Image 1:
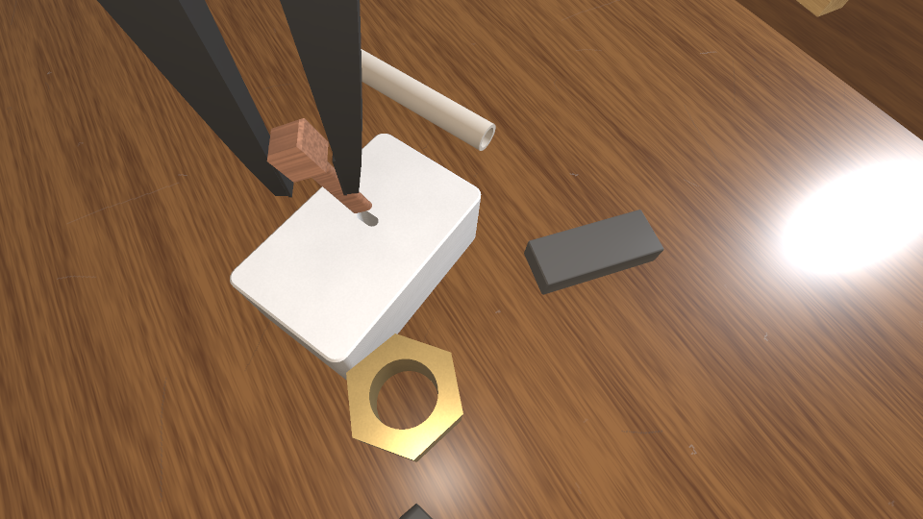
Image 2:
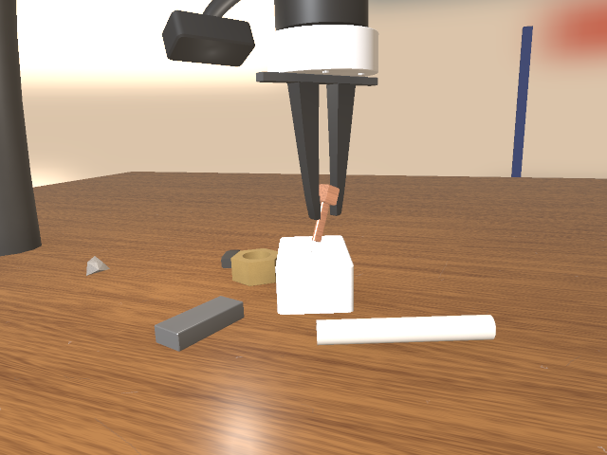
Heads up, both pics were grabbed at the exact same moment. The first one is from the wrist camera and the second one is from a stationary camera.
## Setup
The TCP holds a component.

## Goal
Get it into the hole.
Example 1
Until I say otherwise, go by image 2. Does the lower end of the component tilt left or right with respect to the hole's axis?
left
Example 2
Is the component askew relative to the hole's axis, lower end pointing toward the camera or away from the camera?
toward
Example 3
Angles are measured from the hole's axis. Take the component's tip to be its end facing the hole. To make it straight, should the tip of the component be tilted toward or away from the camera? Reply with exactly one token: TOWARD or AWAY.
AWAY
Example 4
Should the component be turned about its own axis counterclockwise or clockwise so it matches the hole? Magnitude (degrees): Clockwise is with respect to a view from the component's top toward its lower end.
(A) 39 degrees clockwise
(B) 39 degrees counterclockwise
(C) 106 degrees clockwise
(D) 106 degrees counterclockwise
A
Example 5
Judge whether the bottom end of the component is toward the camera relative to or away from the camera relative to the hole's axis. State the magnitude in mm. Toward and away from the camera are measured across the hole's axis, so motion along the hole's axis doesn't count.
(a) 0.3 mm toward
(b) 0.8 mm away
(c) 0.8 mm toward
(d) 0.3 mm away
b
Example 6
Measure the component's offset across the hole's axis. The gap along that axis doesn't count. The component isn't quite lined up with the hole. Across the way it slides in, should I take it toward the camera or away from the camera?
toward
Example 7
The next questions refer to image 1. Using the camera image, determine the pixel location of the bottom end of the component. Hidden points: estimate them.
(362, 208)
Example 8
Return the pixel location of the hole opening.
(367, 218)
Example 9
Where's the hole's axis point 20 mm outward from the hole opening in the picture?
(359, 188)
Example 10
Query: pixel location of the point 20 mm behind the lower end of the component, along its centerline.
(331, 180)
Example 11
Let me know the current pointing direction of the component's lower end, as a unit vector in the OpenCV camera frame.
[0.32, 0.37, 0.87]
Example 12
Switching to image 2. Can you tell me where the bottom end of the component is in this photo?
(316, 241)
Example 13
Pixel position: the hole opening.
(316, 251)
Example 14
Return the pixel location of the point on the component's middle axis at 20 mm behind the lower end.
(322, 216)
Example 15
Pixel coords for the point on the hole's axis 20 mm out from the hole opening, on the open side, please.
(315, 226)
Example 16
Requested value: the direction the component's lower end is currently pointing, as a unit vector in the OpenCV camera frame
[-0.23, 0.97, -0.04]
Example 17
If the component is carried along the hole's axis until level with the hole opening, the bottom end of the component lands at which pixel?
(316, 251)
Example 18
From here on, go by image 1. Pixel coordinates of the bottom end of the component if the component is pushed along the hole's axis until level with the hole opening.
(366, 219)
